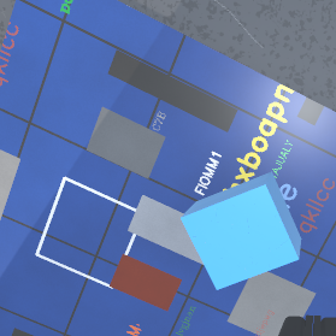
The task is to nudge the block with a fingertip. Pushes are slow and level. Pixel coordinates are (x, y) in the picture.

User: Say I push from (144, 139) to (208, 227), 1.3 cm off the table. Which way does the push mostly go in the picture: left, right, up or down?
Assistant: down

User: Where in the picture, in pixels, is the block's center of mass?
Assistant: (245, 229)

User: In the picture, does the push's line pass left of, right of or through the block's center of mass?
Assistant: Left of it

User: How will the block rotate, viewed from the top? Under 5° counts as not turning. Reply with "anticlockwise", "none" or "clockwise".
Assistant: anticlockwise
